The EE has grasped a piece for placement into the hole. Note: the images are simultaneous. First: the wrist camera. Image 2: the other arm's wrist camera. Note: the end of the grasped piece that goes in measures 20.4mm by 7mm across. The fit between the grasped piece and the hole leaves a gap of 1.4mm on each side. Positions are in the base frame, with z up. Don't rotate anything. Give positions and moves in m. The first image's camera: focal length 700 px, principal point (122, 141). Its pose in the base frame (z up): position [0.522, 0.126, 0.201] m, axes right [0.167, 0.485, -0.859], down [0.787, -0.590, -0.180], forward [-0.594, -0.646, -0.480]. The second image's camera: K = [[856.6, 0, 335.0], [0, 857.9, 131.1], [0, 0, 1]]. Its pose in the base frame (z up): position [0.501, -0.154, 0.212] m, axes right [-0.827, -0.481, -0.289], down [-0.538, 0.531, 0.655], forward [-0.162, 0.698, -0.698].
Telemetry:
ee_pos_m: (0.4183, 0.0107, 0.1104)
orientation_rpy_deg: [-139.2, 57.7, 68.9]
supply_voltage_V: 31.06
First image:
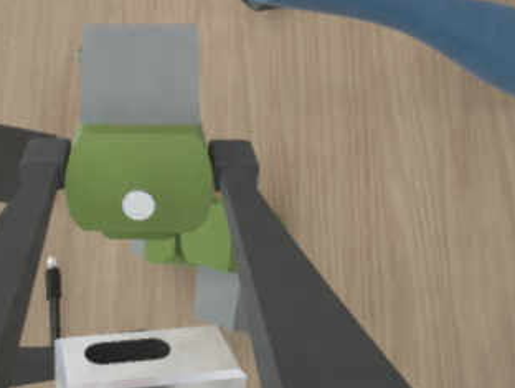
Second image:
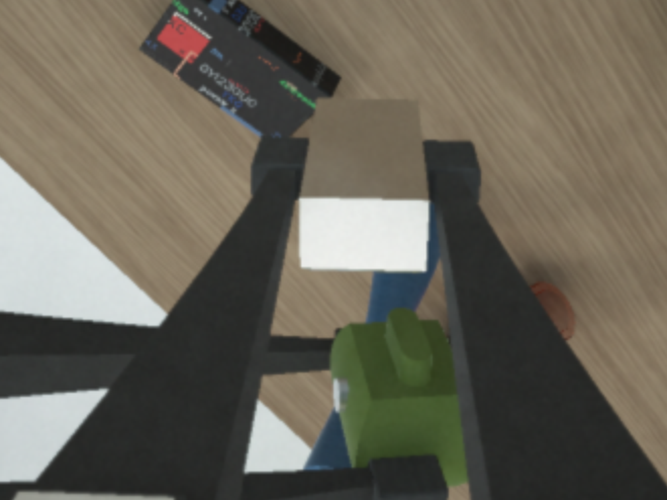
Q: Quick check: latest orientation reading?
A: [-139.2, 57.7, 68.9]
